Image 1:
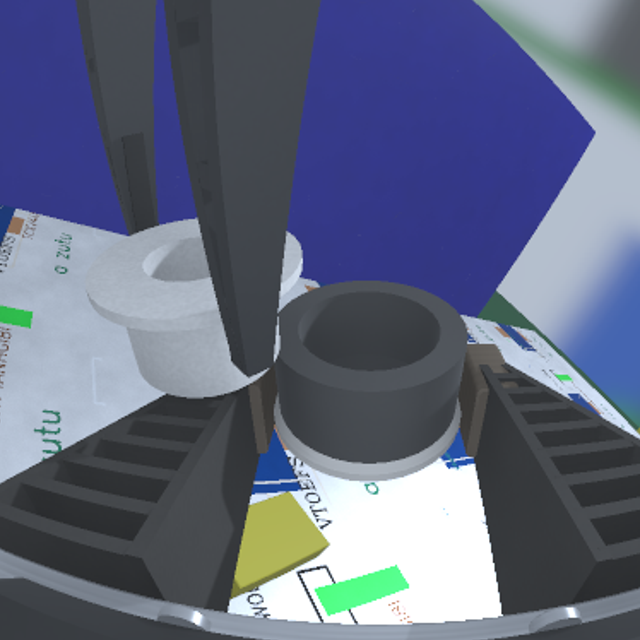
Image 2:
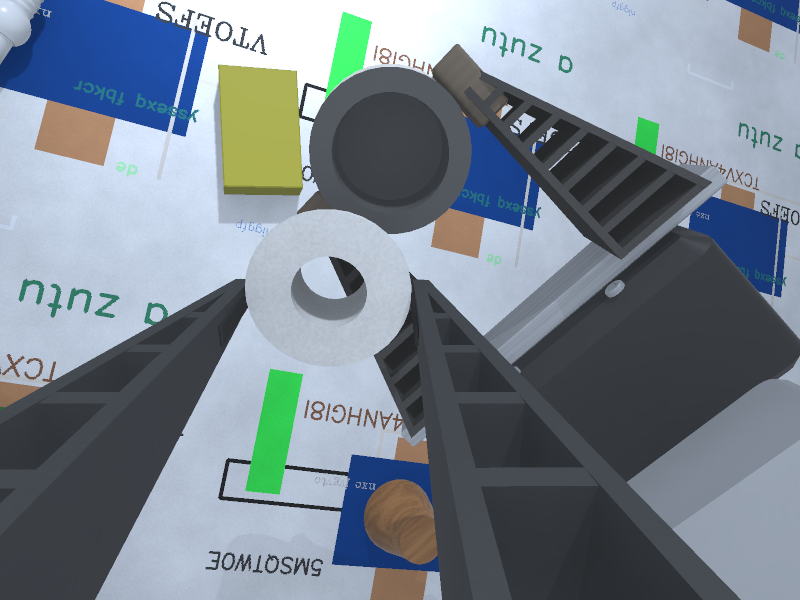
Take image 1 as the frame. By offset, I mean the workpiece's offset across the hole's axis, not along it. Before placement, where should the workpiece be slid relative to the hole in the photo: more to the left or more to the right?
It should be slid more to the right.

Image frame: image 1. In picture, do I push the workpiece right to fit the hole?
Yes

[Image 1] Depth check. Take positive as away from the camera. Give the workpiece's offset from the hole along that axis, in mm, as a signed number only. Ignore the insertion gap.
-4

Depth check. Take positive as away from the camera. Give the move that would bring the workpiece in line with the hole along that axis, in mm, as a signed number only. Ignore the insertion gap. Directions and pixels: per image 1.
+4
